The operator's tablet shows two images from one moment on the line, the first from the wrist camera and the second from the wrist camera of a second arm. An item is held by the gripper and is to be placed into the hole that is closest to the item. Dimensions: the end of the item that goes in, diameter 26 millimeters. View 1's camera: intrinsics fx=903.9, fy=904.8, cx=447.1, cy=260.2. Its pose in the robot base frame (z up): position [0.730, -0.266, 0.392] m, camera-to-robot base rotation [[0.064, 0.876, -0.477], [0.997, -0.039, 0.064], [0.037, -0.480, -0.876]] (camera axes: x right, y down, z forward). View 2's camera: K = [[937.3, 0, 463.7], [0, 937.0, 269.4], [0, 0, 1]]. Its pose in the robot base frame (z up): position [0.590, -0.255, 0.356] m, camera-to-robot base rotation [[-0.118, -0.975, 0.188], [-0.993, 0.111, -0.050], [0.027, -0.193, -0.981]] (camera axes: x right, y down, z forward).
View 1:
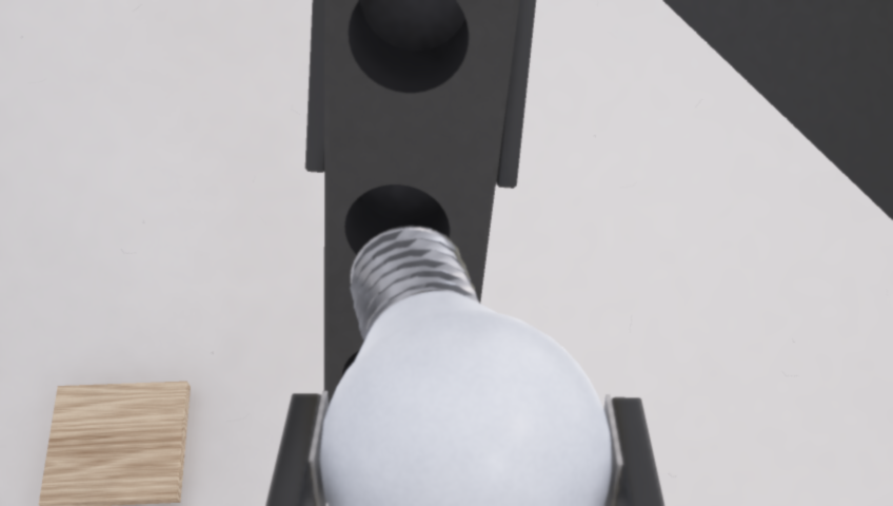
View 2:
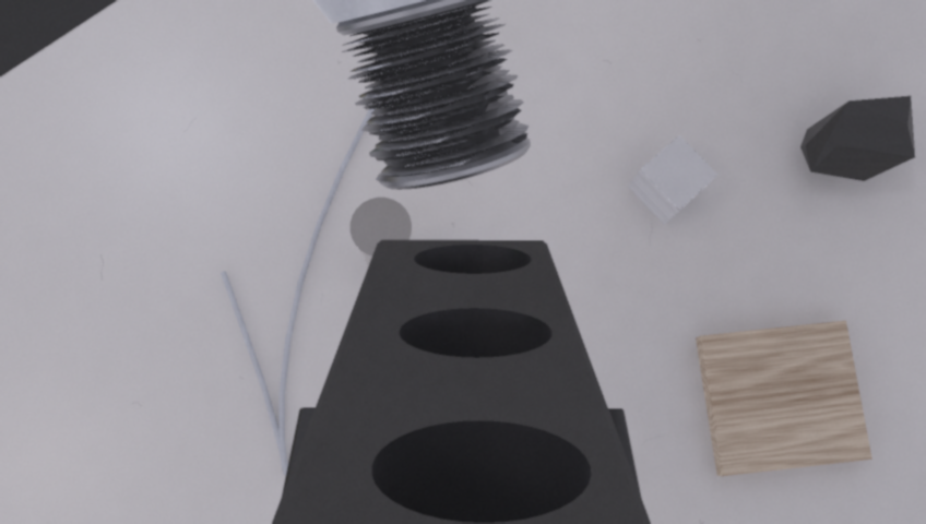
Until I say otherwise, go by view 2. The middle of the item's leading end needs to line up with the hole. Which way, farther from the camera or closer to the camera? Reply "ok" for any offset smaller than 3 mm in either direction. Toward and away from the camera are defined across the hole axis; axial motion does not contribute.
Farther
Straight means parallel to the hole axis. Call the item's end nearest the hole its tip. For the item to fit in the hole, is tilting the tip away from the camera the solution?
No
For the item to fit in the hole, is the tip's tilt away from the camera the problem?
Yes
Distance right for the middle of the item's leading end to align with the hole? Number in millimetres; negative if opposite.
3
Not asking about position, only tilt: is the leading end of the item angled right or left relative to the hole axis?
Right
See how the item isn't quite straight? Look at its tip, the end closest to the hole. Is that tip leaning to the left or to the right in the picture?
Right
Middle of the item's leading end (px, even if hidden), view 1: (405, 272)
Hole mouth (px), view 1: (397, 230)
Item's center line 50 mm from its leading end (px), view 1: (456, 427)
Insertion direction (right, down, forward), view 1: [0.02, -0.57, 0.82]
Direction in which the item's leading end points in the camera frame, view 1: [-0.22, -0.55, 0.81]
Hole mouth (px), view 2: (475, 330)
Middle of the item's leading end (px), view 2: (455, 166)
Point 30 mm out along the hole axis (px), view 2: (476, 163)
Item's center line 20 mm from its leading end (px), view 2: (424, 41)
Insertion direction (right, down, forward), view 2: [0.00, 0.97, 0.26]
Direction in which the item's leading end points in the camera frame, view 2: [0.24, 0.93, 0.29]
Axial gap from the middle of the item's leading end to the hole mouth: 31 mm
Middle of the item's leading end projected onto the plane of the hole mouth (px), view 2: (455, 348)
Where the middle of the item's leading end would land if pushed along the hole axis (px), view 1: (413, 200)
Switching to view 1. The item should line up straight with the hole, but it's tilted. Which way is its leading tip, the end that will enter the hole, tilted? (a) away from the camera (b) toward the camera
a
